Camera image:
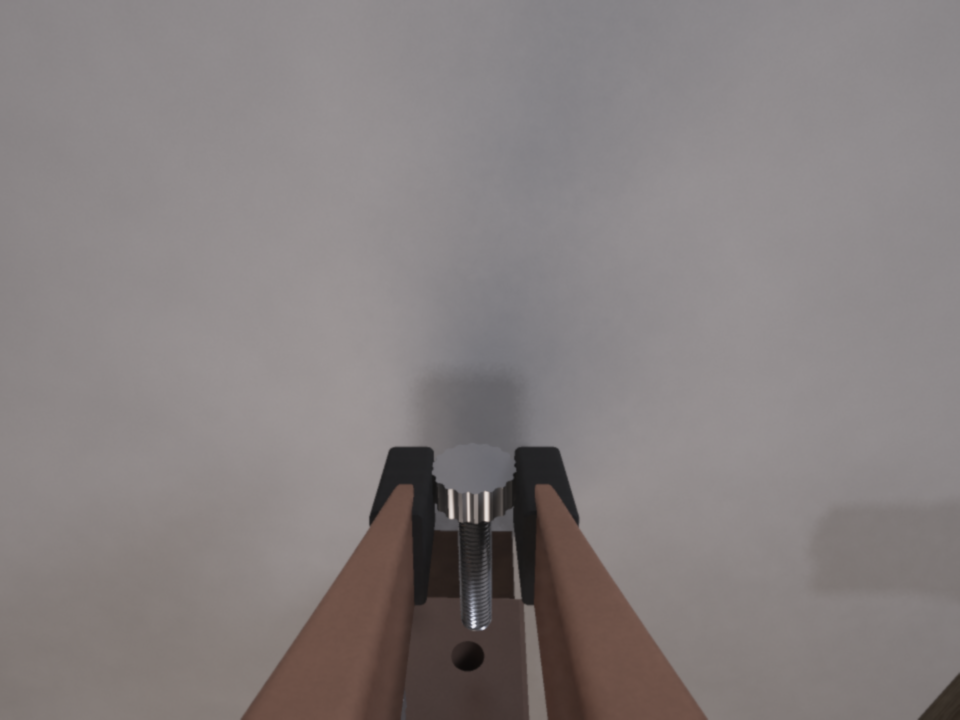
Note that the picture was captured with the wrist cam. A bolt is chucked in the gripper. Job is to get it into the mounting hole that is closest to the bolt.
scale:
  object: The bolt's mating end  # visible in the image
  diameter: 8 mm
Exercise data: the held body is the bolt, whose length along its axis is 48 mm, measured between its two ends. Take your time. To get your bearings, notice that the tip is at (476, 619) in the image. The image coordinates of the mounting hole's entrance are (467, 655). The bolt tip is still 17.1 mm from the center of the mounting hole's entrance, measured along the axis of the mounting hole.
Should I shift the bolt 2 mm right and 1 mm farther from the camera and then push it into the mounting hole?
Not yet. That move goes the wrong way. Swing the bolt's tail end 5 degrees closer to the camera, pivoting on its tip. Move the bolt 2 mm left and 1 mm farther from the camera. Then guide it straight in.
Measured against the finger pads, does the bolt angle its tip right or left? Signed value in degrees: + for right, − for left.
1
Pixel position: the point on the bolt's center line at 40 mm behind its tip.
(474, 494)
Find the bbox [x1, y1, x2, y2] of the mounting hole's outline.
[451, 641, 484, 671]
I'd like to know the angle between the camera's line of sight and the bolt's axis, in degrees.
42 degrees
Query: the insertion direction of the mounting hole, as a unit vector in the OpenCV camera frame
[0.01, 0.85, 0.53]
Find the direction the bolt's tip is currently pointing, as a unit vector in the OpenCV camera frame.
[0.01, 0.89, 0.45]
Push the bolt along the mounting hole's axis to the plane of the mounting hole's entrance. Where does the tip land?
(476, 659)
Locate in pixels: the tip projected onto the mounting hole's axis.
(467, 615)
